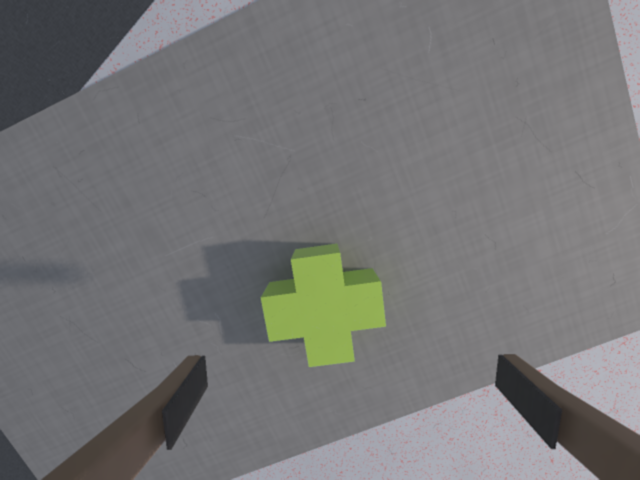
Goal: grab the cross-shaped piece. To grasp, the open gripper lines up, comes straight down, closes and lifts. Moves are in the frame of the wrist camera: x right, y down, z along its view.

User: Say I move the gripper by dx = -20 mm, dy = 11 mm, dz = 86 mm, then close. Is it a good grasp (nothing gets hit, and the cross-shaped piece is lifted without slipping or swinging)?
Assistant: Yes.

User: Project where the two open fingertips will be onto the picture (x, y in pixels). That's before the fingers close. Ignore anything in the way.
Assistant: [229, 327] and [384, 326]
